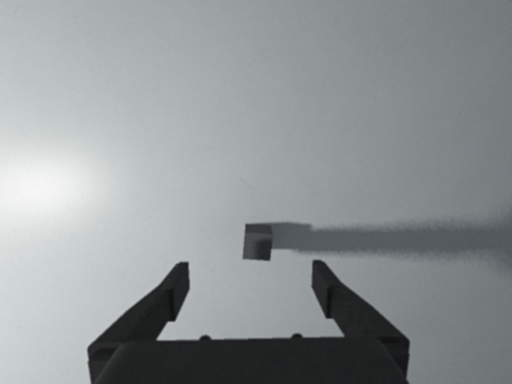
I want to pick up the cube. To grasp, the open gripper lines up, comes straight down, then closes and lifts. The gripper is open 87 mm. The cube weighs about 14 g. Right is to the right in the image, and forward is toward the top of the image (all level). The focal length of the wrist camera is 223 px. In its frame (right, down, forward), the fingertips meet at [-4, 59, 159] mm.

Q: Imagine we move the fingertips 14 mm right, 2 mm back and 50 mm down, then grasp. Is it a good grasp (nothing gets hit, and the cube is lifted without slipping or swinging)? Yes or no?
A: Yes

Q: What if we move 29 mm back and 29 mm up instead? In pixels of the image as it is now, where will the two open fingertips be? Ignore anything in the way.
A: [179, 344] and [322, 341]

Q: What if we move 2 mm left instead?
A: [187, 275] and [309, 273]
